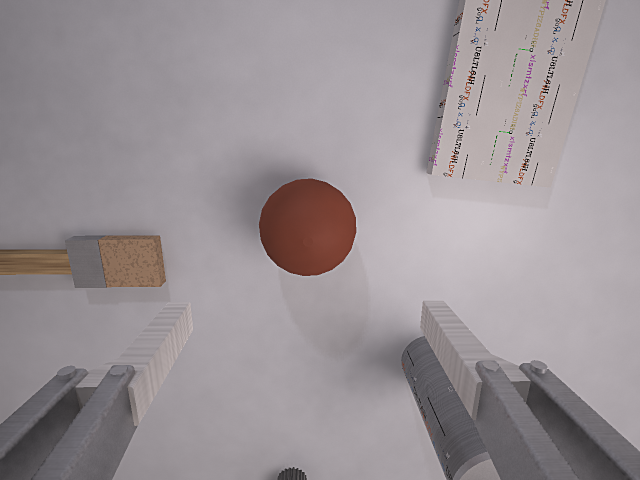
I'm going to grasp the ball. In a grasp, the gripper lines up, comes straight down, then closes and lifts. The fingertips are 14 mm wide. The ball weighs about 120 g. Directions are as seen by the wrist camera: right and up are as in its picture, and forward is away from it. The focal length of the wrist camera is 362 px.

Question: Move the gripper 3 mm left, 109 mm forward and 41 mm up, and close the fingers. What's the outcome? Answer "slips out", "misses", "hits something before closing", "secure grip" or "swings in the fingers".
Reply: secure grip

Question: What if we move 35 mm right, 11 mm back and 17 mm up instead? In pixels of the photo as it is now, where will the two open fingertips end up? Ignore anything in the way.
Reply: (269, 281) and (514, 280)

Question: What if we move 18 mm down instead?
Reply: (191, 358) and (421, 355)

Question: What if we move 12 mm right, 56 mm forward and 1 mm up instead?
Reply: (245, 294) and (415, 293)

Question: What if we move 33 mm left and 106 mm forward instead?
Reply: (197, 285) and (336, 285)
